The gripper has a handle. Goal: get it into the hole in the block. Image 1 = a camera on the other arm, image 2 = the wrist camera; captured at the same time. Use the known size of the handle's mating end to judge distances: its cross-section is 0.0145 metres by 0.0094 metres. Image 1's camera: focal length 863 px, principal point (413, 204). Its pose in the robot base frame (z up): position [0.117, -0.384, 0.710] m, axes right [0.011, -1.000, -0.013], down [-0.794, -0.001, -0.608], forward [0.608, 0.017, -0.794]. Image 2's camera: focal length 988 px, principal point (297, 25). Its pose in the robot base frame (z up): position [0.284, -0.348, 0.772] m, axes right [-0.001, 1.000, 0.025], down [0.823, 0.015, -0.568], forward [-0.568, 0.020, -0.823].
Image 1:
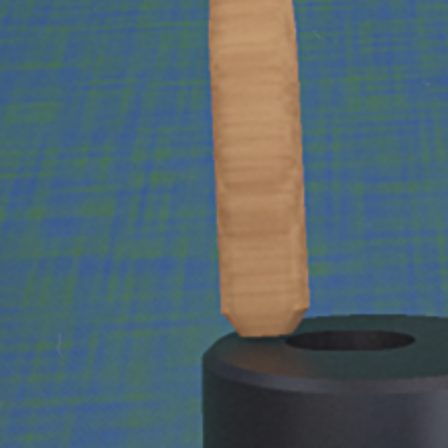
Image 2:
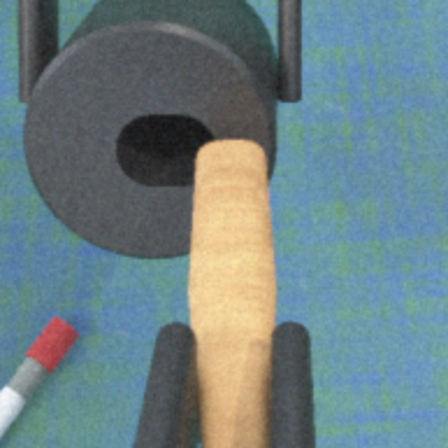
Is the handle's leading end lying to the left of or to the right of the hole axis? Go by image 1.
Left

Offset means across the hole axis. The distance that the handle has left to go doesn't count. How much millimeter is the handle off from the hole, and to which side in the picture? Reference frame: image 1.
13.7 mm to the left

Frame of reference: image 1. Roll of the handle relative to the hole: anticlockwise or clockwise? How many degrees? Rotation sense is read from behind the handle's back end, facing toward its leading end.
0 degrees

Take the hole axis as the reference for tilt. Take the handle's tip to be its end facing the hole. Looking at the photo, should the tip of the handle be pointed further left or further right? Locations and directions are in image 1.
It should be pointed further left.

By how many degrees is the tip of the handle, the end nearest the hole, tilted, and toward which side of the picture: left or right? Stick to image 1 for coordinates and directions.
2° to the right

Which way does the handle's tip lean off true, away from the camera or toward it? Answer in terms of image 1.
Toward

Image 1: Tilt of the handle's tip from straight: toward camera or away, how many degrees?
Toward, 5°
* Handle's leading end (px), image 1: (266, 333)
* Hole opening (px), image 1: (350, 340)
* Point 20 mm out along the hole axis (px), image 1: (349, 219)
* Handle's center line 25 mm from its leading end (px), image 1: (259, 182)
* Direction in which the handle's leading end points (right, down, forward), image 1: [0.05, 1.00, -0.03]
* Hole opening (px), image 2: (166, 151)
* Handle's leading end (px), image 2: (231, 152)
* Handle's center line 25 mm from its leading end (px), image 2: (231, 213)
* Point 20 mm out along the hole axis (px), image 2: (154, 191)
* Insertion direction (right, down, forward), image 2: [-0.02, -0.26, 0.96]
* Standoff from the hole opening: 1.1 mm
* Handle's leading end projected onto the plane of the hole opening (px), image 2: (231, 150)
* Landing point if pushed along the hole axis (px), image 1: (266, 340)
